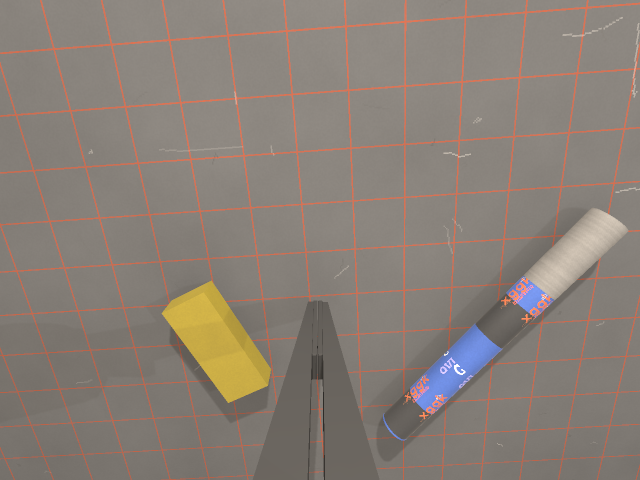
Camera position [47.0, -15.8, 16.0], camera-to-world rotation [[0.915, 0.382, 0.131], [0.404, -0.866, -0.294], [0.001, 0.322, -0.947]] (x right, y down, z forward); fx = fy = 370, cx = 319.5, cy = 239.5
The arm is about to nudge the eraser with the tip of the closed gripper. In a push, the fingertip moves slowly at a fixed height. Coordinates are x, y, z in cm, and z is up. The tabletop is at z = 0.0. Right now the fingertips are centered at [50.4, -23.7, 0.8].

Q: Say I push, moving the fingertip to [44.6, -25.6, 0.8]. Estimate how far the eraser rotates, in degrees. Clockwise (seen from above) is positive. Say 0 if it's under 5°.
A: -26

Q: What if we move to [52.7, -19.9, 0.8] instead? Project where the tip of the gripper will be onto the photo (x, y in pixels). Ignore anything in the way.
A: [400, 261]

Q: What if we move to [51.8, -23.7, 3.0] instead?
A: [349, 350]

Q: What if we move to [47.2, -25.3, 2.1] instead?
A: [234, 328]

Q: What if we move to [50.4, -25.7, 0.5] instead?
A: [301, 340]
